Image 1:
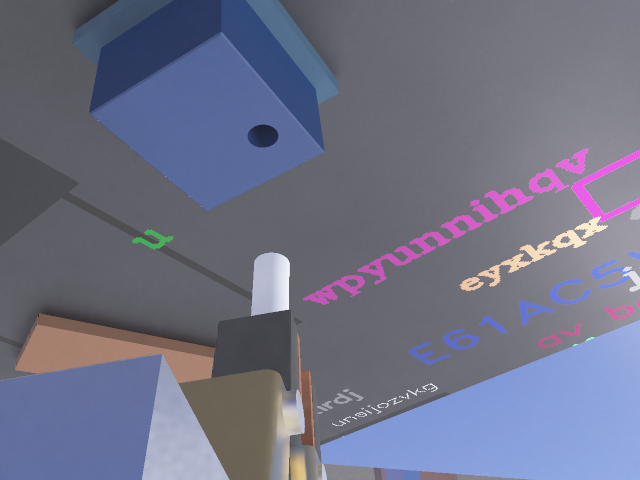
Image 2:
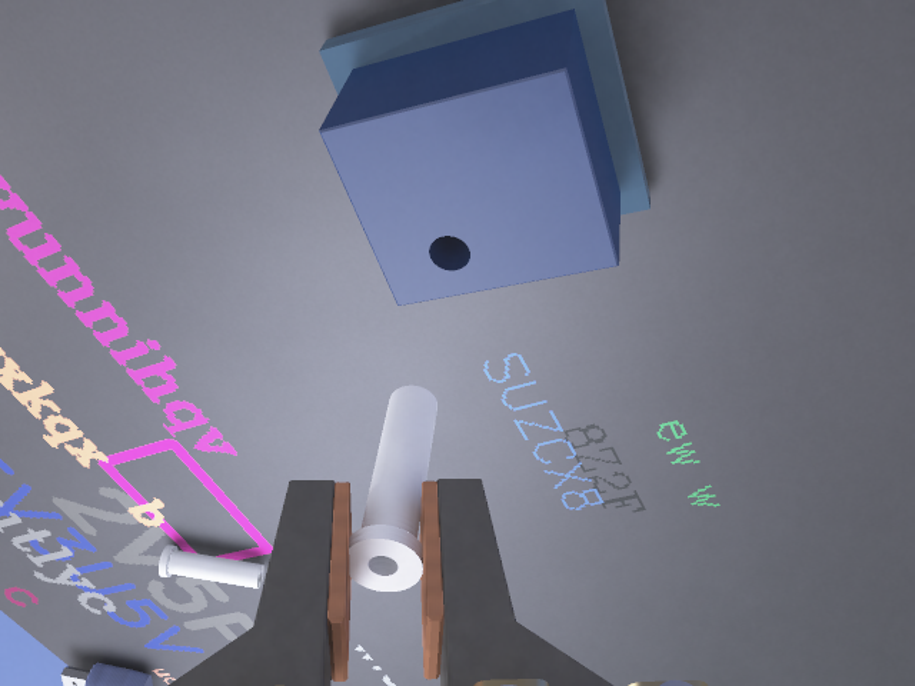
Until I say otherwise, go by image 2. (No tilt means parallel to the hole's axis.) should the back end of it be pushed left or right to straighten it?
left
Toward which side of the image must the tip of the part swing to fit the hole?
Right
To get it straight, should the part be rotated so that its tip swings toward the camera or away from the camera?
Toward the camera
